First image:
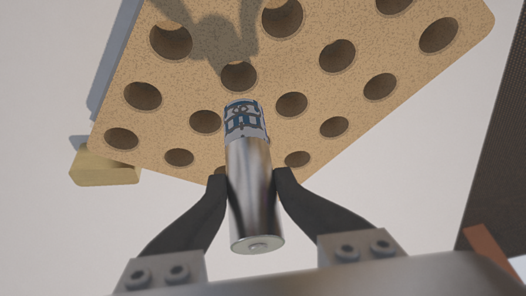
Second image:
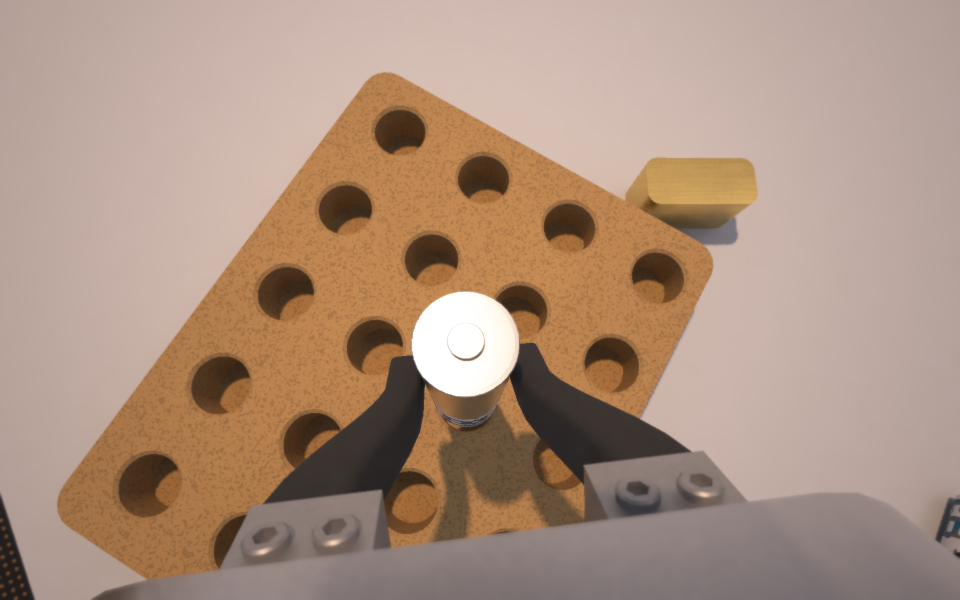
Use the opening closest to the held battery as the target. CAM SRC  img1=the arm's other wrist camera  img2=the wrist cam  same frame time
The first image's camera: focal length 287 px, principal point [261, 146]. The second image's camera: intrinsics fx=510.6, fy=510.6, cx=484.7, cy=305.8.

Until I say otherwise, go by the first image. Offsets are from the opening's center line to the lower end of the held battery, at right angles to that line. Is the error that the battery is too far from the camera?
Yes
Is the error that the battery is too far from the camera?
Yes
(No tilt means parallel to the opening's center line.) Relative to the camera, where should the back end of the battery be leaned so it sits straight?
Toward the camera
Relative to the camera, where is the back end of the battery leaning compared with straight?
Away from the camera
